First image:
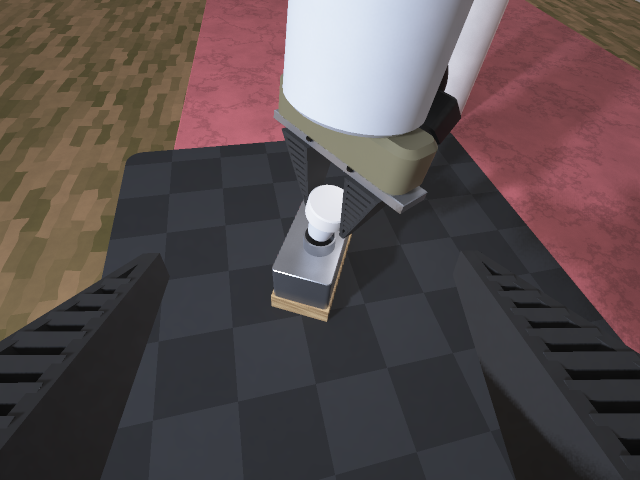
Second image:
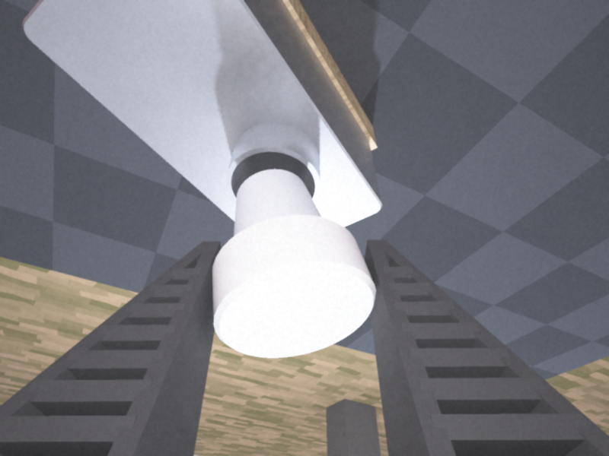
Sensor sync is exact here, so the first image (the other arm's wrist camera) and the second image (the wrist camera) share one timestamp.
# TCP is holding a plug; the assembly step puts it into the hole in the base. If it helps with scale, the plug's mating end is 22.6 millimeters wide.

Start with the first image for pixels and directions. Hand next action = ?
Tilt the plug's rear end 9 degrees left and 8 degrees to the far side, pivoting on its tip. Then guide it straight in.

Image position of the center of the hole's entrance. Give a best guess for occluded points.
(319, 234)

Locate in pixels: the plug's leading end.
(320, 230)

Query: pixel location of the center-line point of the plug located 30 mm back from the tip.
(329, 208)

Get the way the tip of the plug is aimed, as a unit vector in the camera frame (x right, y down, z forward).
[-0.21, 0.49, 0.84]

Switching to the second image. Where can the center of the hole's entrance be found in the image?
(273, 187)

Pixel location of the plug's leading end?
(272, 198)

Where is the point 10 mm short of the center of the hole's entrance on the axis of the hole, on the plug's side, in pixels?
(270, 212)

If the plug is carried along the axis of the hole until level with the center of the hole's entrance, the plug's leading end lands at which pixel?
(273, 187)

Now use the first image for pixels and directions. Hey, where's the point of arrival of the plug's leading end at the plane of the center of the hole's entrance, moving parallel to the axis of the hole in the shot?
(319, 234)
